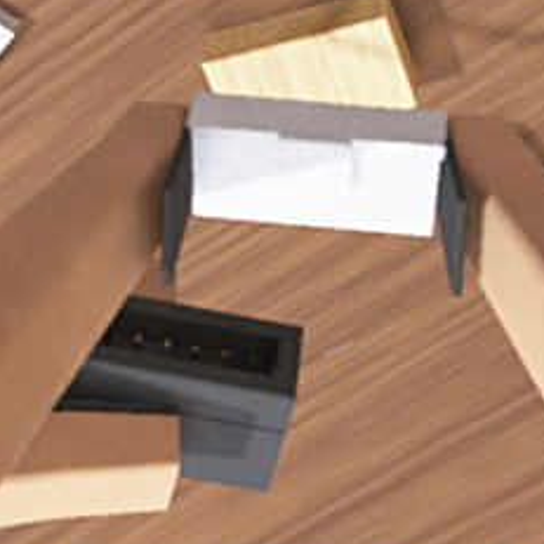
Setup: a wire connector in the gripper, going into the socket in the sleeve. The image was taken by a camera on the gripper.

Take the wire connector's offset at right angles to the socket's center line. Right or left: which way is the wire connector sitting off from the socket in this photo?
right
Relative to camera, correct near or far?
Near
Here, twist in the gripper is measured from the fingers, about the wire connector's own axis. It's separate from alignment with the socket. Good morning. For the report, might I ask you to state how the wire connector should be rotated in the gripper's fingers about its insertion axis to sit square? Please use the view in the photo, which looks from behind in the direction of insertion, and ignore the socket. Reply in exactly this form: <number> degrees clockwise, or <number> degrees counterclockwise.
4 degrees counterclockwise
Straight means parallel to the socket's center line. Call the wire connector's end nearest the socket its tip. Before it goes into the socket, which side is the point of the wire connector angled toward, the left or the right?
It's angled toward the right.
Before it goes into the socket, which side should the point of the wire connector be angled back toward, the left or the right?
It should be angled back toward the left.
